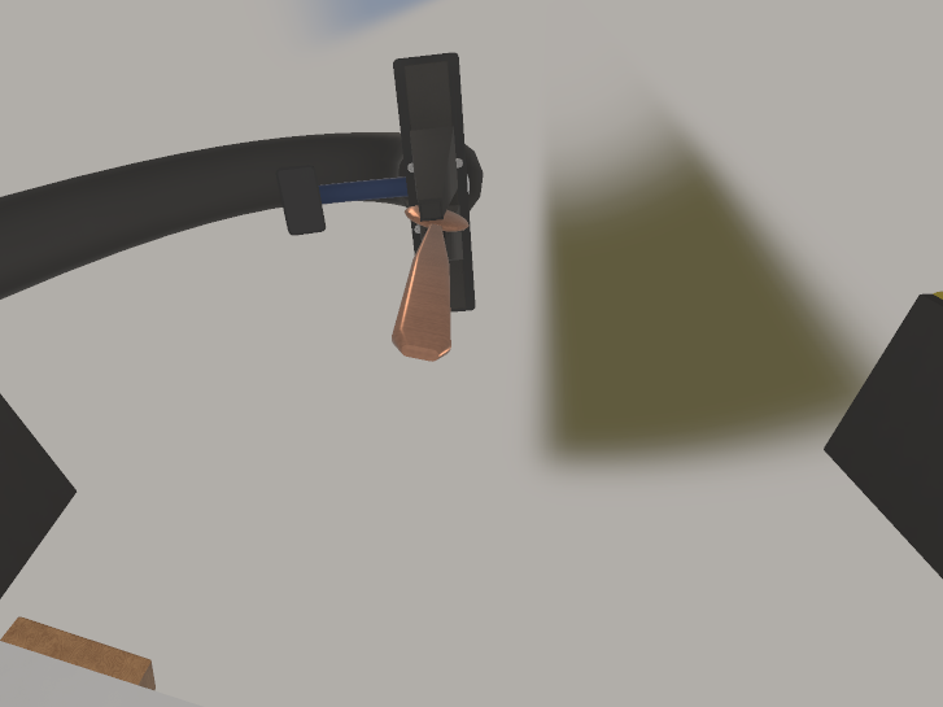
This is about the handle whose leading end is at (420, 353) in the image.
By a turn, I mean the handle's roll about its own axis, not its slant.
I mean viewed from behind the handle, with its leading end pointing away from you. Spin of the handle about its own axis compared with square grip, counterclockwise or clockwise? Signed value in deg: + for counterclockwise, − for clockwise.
17

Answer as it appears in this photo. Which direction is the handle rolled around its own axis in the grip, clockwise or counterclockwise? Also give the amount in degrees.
17° clockwise

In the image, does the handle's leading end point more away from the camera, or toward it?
toward

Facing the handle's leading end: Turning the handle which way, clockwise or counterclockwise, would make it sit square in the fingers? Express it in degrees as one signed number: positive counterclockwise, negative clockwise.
17

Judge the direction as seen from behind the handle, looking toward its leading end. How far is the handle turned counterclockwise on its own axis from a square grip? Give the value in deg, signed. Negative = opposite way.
17
